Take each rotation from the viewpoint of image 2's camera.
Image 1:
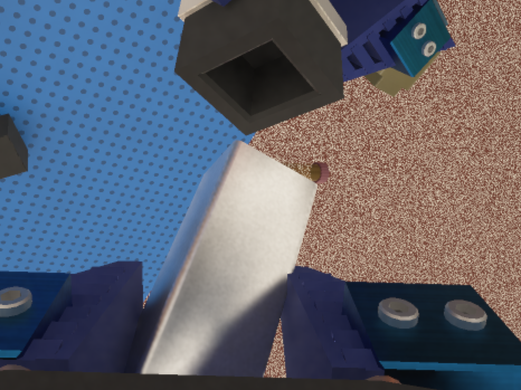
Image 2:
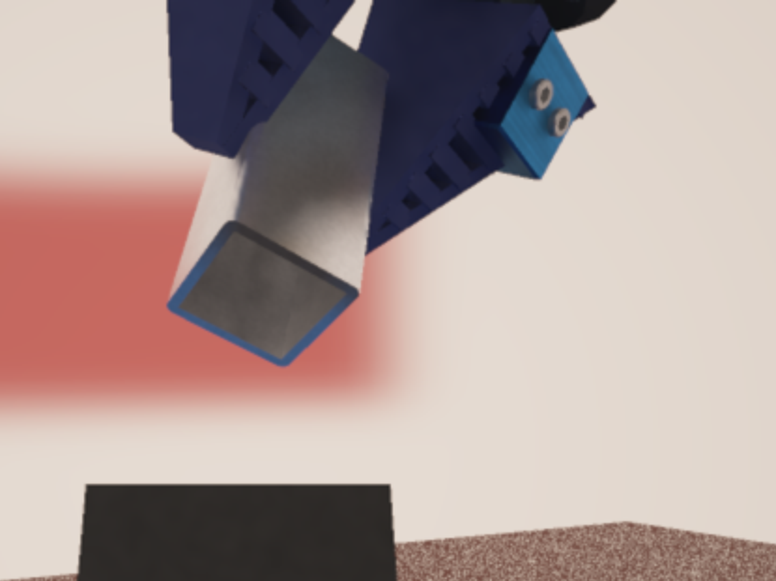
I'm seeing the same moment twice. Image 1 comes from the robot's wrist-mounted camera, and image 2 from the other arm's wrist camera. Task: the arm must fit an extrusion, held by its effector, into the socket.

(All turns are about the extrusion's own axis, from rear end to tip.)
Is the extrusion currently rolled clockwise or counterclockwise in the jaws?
counterclockwise
